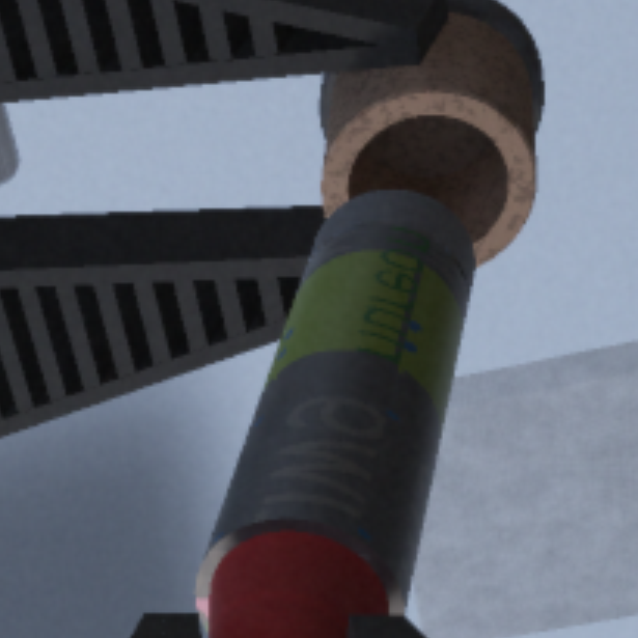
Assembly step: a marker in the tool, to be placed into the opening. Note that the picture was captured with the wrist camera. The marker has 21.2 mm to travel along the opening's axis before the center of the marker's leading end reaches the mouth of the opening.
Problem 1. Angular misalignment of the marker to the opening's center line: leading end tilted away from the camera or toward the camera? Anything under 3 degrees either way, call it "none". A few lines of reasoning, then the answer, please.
If it were straight, the marker would be seen about 28° from end-on
It's seen about 27° from end-on
Its rear end leans 28 - 27 = 1° toward the camera, so its leading end points away from the camera
So: none

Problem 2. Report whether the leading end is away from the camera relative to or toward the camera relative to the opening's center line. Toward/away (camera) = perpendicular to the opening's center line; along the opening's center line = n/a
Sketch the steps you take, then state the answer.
Leading end at (394, 259), opening at (427, 188)
Gap along the axis ≈ 21.2 mm
Pushed straight in, it lands at (399, 171)
Its miss has a component of 17.3 px toward the camera
Scale that way ≈ 7.89 px/mm
Offset = 17.3 / 7.89 = 2.2 mm
So: toward

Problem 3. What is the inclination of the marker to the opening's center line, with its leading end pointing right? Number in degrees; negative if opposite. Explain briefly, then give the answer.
Leading end at (394, 259)
50 mm back along its center line: (322, 518)
If it were straight, that would be at (378, 535)
The difference has a component of 56.6 px left
At about 11.65 px/mm, that's 56.6 / 11.65 = 4.9 mm
Its rear end leans asin(4.9 / 50) = 6° that way, so its leading end points right
So: 6
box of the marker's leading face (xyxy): [322, 194, 466, 322]
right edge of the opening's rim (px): (509, 188)
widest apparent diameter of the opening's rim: 162 px
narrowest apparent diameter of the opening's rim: 142 px
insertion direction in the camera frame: [0.20, -0.61, 0.76]
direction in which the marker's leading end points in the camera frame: [0.30, -0.58, 0.76]
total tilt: 6 degrees
